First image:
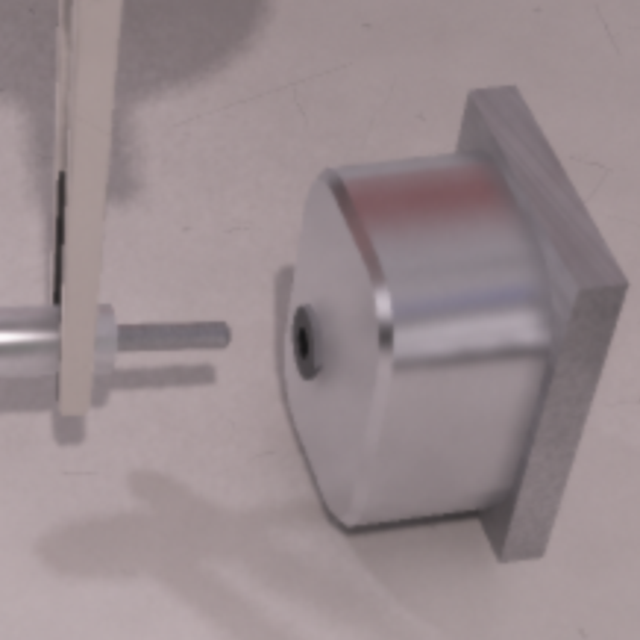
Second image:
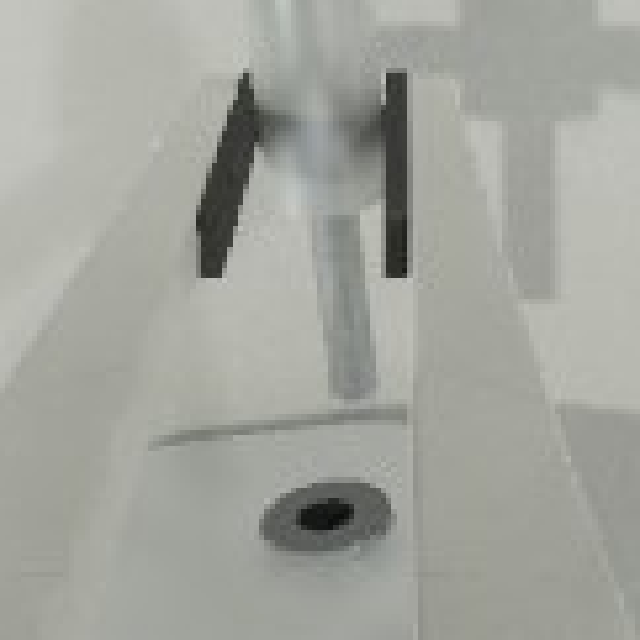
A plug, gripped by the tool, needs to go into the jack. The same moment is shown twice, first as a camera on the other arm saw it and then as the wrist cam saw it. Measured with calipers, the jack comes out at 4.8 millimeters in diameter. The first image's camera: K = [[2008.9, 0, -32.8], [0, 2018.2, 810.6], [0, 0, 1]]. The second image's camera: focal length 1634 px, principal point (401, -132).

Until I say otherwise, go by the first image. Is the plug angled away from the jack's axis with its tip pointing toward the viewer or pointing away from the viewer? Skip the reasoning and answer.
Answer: away
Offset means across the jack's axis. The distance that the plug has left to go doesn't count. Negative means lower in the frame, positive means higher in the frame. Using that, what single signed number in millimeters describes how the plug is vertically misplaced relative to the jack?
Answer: +3 mm
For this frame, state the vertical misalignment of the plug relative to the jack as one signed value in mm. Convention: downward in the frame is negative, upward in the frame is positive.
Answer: +3 mm
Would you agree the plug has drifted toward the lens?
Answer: No
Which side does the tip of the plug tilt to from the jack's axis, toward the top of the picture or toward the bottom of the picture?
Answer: down
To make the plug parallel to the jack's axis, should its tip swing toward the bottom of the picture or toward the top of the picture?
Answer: up
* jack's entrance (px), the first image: (303, 343)
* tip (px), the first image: (227, 335)
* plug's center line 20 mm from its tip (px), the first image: (96, 338)
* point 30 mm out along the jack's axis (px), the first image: (104, 368)
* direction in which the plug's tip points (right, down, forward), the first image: [0.99, -0.06, 0.15]
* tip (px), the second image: (355, 391)
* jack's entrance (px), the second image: (326, 515)
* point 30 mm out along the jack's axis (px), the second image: (274, 168)
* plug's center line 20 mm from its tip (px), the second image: (327, 165)
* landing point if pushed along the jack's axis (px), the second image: (372, 510)
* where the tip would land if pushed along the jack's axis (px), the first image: (296, 326)
